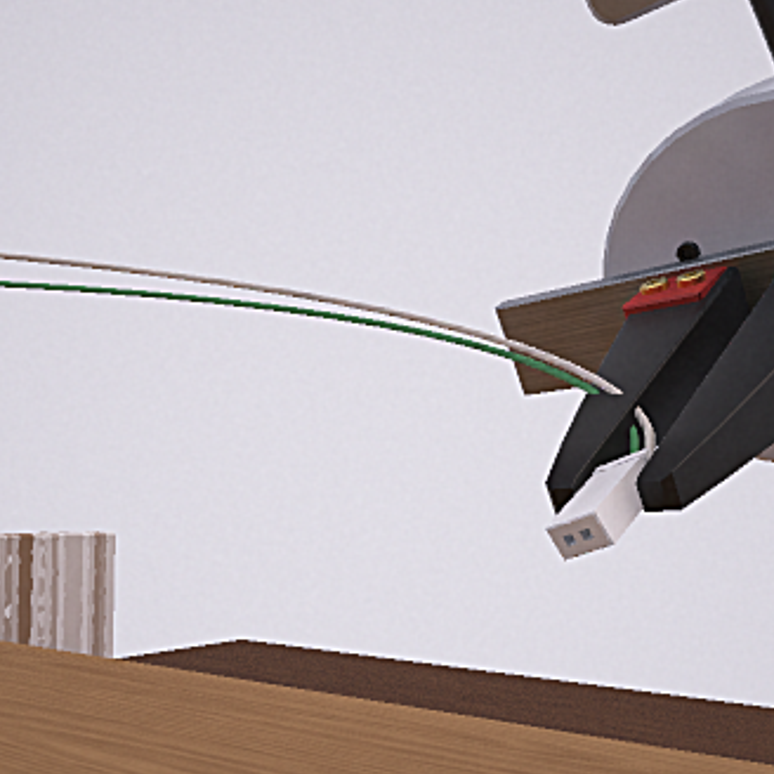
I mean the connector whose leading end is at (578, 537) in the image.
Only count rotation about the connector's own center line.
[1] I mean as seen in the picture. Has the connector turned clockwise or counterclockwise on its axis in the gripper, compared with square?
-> Counterclockwise

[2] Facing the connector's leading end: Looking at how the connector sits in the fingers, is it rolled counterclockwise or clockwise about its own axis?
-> Counterclockwise

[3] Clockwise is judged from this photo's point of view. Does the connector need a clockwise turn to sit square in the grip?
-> Yes

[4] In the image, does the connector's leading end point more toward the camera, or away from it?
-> Toward
